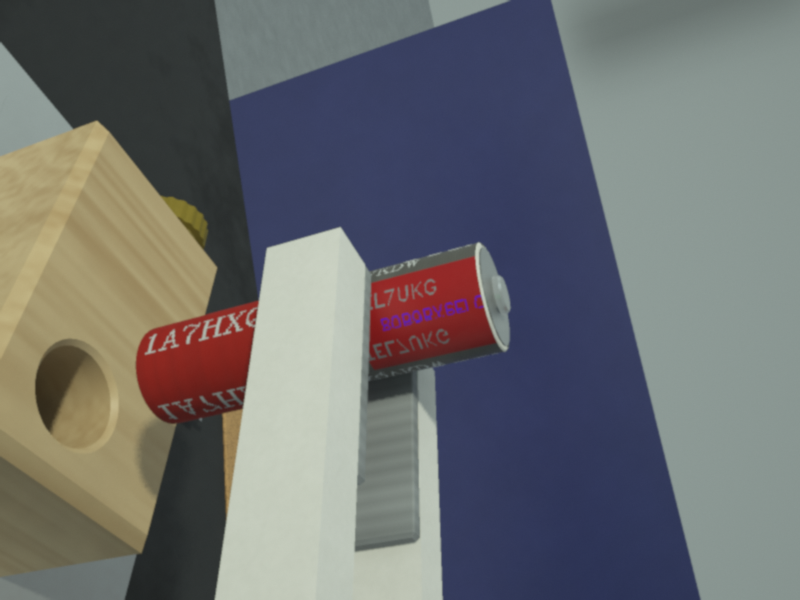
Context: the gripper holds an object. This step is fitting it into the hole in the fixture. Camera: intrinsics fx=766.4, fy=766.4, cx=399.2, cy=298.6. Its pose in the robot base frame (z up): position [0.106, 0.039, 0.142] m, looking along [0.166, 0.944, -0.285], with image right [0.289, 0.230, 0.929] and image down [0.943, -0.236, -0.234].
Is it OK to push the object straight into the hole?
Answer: Yes. It's lined up and straight, so slide it straight in.

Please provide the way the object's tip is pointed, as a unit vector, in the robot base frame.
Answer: [0.00, 0.00, -1.00]

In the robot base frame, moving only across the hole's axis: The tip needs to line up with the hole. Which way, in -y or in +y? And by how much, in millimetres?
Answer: 0 mm

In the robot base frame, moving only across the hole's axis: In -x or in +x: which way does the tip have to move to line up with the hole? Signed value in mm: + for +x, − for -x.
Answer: 0
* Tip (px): [165, 375]
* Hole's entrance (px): [79, 395]
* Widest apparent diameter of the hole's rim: 105 px
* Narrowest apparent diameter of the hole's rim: 73 px
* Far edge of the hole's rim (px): [113, 387]
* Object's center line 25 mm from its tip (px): [319, 338]
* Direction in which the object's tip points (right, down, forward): [-0.93, 0.23, 0.29]
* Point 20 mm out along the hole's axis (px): [191, 367]
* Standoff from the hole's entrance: 16 mm
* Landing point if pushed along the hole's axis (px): [79, 396]
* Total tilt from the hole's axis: 0.2°
